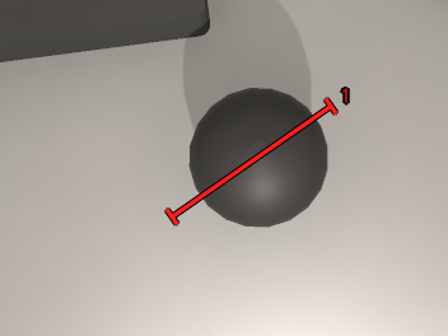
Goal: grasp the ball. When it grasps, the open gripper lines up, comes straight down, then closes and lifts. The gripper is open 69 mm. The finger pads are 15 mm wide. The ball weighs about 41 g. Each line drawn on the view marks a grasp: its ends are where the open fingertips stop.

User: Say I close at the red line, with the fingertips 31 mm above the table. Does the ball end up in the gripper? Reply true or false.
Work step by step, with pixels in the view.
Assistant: Open fingertips: [172, 216] and [330, 106]
Way in: clear.
The fingers overlap it by 20 mm from their tips.
Width at the pads: 48 mm
Once gripped, the pads press on it about 10° from head-on.
Weight: about 41 g
Center of mass: [258, 157], 1 mm horizontally from the middle of where it's gripped
The pads can hold that.
Answer: true
